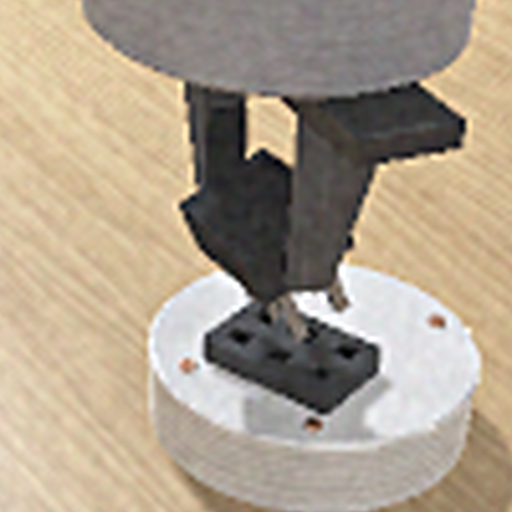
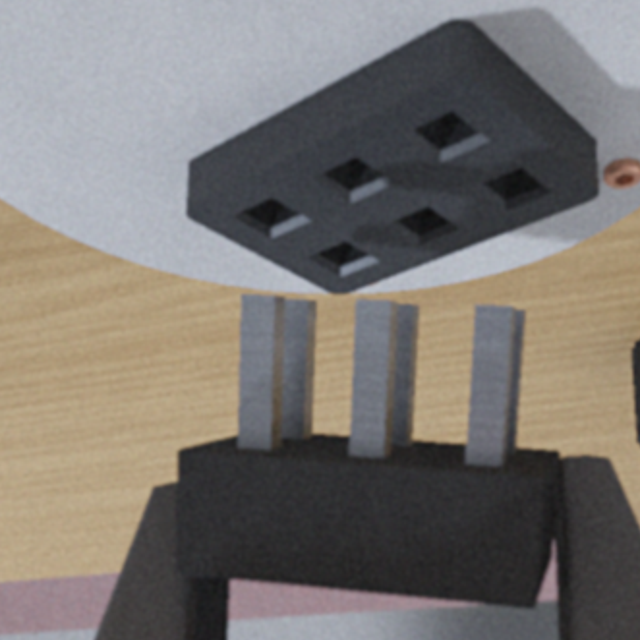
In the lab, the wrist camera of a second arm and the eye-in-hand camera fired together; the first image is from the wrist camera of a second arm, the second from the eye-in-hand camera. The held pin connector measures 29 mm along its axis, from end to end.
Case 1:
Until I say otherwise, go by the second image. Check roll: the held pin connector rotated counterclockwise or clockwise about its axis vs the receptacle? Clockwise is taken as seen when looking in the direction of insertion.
clockwise
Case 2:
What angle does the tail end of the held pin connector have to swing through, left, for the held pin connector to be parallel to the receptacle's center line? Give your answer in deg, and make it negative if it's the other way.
-3
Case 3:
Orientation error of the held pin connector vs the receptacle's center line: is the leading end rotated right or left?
right
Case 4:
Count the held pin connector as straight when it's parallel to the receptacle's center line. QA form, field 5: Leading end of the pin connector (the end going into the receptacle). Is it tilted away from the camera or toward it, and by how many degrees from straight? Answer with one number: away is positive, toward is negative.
-25°
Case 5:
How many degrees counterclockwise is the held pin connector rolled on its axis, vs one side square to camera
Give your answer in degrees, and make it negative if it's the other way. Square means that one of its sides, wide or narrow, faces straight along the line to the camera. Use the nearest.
12
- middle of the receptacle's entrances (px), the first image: [293, 343]
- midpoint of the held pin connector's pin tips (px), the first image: [297, 301]
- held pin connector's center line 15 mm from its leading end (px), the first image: [275, 251]
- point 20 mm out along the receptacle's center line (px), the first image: [299, 270]
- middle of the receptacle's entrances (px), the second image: [389, 204]
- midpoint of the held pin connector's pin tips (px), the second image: [389, 302]
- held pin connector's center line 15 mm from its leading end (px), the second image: [383, 442]
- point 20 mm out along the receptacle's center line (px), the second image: [390, 376]
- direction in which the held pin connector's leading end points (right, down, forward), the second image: [0.05, -0.98, -0.18]
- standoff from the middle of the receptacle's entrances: 11.6 mm
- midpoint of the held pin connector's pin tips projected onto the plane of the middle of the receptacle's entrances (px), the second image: [389, 204]
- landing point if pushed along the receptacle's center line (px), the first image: [293, 343]
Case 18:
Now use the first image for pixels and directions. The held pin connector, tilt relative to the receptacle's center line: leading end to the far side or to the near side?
far side
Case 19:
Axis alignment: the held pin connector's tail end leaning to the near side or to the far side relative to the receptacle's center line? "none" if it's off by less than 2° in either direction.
near side
